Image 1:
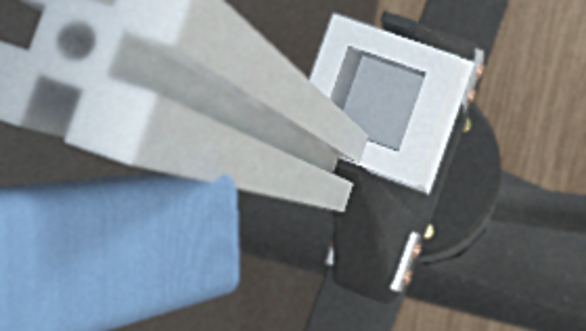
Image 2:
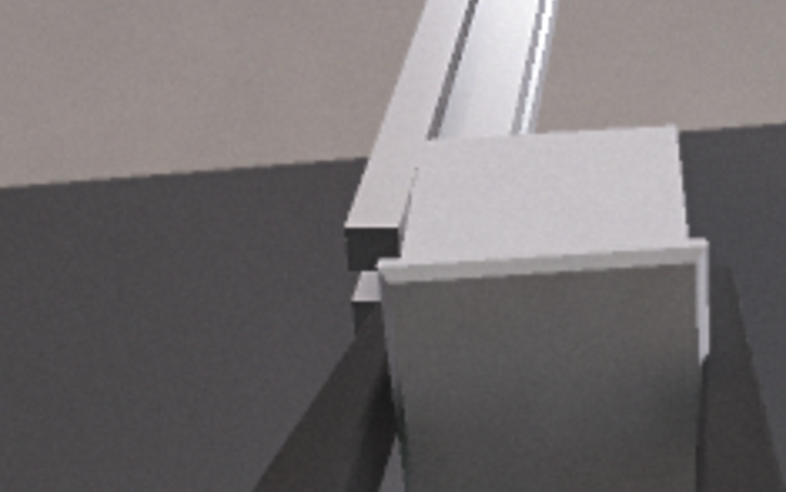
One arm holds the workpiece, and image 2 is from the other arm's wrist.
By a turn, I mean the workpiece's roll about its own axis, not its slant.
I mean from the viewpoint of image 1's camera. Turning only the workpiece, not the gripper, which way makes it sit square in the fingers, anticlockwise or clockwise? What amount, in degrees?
Anticlockwise, 20°
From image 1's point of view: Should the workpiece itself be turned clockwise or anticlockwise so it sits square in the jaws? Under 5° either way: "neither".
Anticlockwise
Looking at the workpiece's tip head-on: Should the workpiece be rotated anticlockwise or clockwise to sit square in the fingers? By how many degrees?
Clockwise, 20°
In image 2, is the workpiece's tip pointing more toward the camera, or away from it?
Toward
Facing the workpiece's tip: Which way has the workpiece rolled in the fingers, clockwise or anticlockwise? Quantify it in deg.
Anticlockwise, 20°
